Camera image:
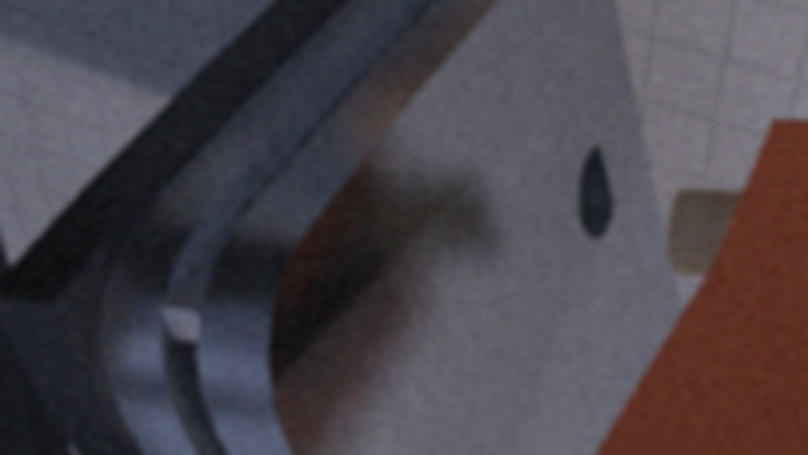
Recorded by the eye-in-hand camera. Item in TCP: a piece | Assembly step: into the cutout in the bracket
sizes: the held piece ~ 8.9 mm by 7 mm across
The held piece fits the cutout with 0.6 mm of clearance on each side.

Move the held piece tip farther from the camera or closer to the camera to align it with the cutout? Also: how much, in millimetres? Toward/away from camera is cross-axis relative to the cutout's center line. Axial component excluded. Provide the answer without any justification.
Farther, 4.4 mm
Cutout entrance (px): [597, 192]
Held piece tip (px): [683, 231]
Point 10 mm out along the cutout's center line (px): [683, 196]
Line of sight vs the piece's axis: 70°
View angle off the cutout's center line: 66°
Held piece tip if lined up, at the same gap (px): [699, 197]
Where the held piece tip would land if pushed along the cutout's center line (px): [579, 225]
